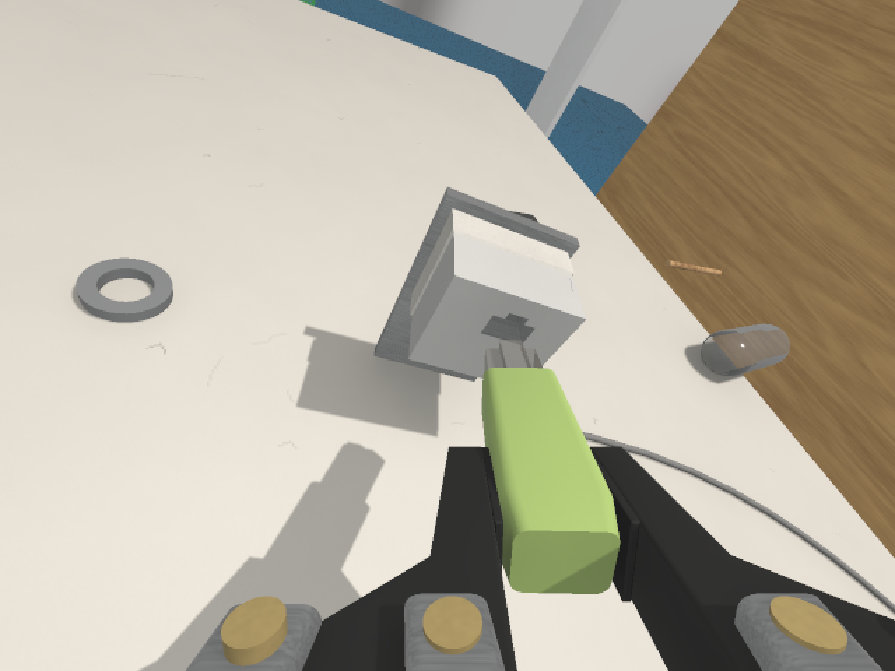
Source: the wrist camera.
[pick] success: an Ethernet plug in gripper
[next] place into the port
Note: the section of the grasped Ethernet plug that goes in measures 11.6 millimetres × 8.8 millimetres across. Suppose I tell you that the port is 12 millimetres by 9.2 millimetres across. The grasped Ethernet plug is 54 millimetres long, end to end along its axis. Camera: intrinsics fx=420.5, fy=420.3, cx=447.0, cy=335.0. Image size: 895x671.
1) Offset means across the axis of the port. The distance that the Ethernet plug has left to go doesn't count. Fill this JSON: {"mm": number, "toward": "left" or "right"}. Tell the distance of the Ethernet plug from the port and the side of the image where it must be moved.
{"mm": 1, "toward": "right"}
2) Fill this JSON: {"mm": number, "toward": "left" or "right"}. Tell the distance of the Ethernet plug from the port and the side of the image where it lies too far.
{"mm": 1, "toward": "left"}
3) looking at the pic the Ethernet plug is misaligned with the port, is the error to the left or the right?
to the left
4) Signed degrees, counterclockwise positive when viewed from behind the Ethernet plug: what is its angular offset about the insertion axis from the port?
+22.9
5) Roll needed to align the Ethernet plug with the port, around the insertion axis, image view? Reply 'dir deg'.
cw 22.9
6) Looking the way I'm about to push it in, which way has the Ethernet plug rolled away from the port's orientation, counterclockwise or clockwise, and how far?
Counterclockwise, 22.9°.
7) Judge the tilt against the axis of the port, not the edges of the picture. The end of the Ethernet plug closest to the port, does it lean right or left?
It leans left.
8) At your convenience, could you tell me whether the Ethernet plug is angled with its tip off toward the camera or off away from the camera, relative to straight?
Away
